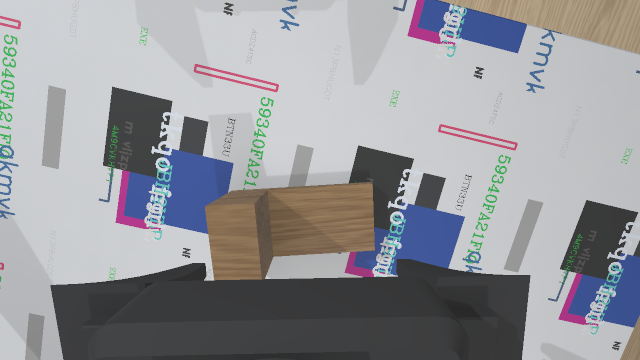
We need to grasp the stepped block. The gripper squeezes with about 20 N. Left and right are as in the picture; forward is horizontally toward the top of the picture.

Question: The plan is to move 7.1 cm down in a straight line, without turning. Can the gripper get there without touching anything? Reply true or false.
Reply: false
